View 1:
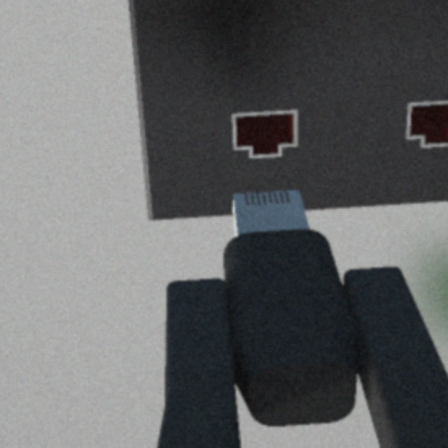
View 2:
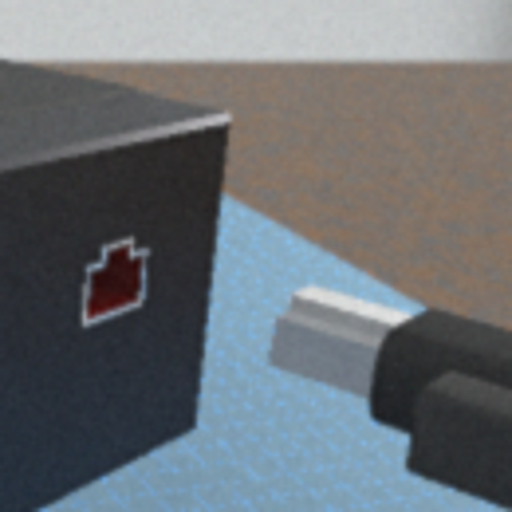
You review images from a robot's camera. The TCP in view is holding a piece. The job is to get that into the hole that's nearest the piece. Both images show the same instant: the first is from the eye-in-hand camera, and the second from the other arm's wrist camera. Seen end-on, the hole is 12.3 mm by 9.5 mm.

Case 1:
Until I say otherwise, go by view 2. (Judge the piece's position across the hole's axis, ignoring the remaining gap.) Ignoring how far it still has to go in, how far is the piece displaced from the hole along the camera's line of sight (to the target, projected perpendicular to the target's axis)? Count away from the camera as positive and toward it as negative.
+2.3 mm

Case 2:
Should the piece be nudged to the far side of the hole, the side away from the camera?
No

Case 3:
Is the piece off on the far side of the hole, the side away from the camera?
Yes

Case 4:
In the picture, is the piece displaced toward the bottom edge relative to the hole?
No

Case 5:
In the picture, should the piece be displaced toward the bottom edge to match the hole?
Yes
